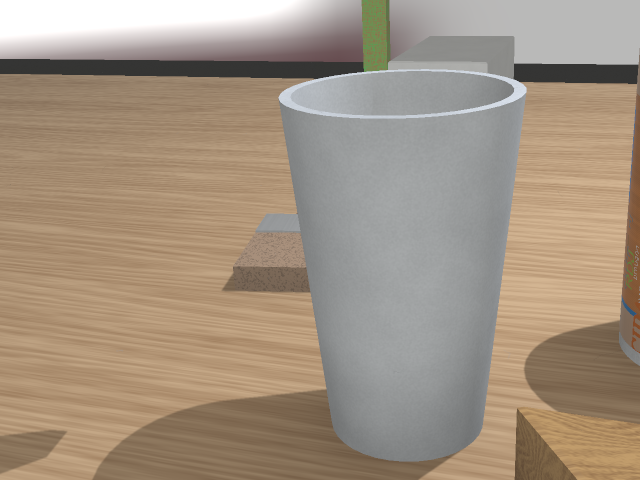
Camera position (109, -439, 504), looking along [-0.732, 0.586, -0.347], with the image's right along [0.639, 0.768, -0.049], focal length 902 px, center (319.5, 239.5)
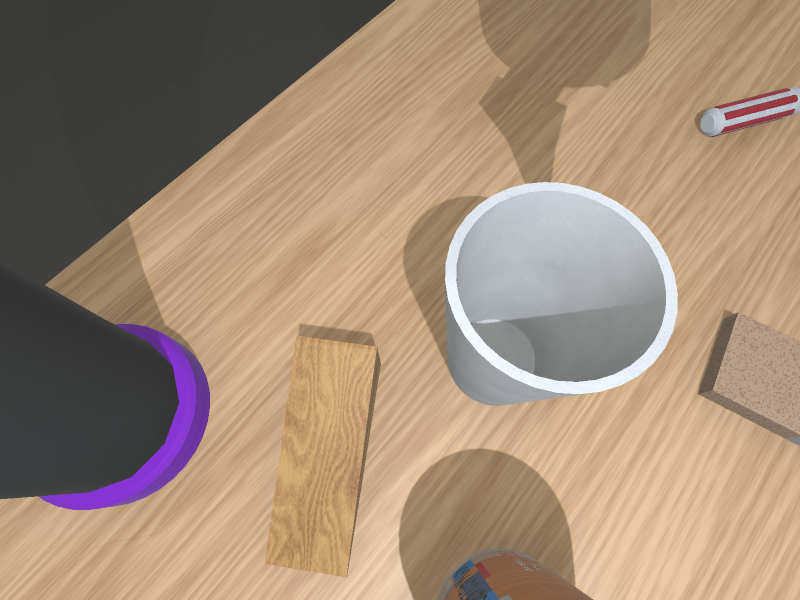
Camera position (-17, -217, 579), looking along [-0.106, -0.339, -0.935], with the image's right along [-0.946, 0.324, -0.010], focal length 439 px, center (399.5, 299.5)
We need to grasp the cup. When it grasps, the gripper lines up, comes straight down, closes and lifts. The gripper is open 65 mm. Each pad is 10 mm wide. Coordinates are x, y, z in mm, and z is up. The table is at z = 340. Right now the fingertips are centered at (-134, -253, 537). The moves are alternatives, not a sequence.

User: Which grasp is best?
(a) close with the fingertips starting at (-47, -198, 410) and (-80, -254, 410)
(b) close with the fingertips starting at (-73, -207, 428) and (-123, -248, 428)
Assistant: (a)

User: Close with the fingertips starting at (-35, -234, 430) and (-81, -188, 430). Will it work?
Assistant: No

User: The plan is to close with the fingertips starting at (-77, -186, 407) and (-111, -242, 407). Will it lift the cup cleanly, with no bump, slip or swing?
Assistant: No.

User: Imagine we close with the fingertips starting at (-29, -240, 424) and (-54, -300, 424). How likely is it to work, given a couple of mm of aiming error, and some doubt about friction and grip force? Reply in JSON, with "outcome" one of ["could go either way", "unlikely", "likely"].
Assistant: {"outcome": "unlikely"}
